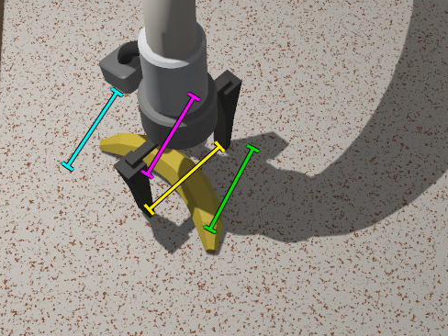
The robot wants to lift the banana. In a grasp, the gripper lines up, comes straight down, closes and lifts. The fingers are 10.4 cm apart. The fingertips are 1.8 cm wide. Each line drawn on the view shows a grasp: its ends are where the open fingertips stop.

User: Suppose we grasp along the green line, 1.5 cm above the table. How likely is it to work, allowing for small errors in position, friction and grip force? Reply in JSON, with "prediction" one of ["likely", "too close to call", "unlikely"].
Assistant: {"prediction": "unlikely"}
